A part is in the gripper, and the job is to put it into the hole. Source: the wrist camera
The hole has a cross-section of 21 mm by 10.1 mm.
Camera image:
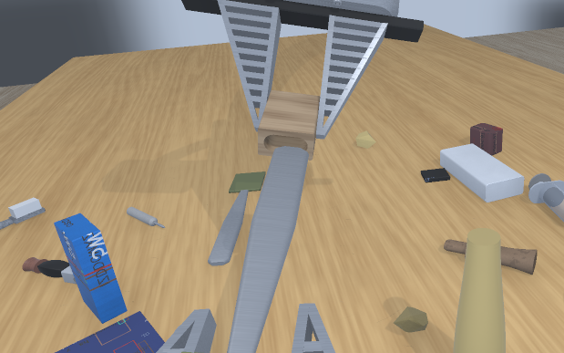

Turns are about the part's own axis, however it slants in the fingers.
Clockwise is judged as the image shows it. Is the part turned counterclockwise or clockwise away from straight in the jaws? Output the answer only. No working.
Clockwise
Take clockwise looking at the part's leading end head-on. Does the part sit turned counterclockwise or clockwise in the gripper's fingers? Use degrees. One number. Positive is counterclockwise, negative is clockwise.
11.9
